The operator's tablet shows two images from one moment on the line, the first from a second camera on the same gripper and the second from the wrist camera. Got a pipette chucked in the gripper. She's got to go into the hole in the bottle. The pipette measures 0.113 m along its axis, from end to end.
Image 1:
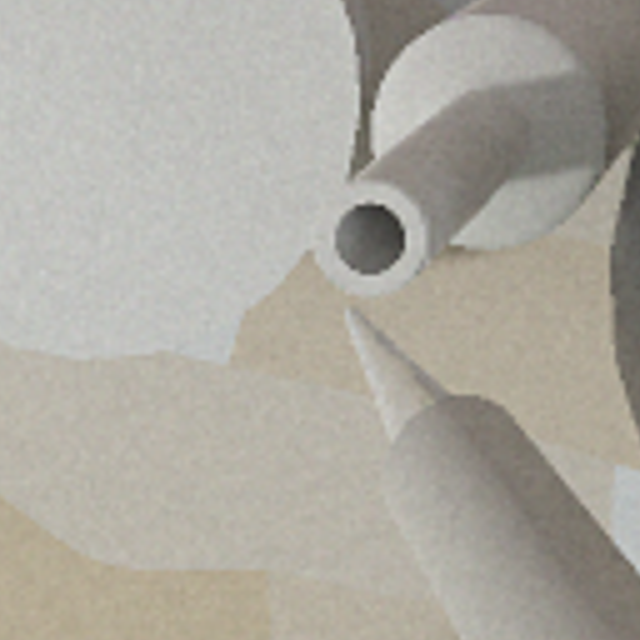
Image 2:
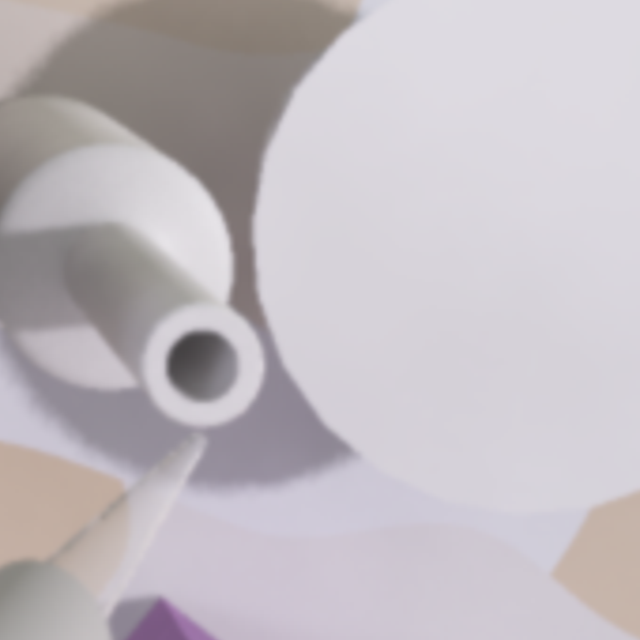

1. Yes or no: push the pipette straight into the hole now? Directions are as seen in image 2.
No. Swing the pipette's tail end 29° to the right and 3° toward the top of the picture, pivoting on its leading end. Shift the pipette 6 mm to the right. Then slide it straight in.
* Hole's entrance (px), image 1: (370, 239)
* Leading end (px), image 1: (352, 314)
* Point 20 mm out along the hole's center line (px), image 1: (296, 305)
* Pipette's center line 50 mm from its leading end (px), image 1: (482, 507)
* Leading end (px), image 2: (198, 440)
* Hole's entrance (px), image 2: (202, 366)
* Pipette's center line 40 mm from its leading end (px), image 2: (48, 622)
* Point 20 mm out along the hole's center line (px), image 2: (259, 427)
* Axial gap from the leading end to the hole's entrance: 23 mm
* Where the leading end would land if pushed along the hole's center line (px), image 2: (139, 368)
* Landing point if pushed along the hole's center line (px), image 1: (429, 237)
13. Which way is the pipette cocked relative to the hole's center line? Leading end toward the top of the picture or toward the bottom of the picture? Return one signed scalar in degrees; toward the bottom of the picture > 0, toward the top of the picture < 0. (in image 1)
3
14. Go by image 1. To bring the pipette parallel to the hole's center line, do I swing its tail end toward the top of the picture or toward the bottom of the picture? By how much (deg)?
Down, 3°
